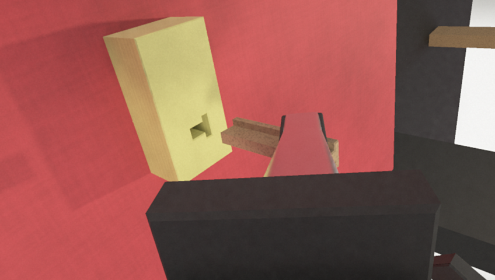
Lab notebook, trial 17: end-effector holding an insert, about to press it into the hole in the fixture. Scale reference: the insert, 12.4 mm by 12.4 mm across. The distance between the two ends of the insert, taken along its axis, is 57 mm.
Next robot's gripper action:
Turn the insert 3.2 degrees counterclockwise, as seen from its rear end. Shift the insert 2.3 mm toward the bottom of the picture. Then push it straight in.

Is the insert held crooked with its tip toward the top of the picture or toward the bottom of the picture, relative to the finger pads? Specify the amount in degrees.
up, 0.6 degrees

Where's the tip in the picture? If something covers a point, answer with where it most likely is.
(229, 132)

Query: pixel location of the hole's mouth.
(201, 129)

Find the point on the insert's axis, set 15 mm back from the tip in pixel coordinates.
(251, 138)

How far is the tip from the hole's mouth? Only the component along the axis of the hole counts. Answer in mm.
20.8 mm

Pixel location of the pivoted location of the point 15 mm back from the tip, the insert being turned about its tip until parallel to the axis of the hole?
(251, 138)

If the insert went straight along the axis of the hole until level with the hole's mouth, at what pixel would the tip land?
(202, 124)

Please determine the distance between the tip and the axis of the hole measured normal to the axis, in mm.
2.3 mm
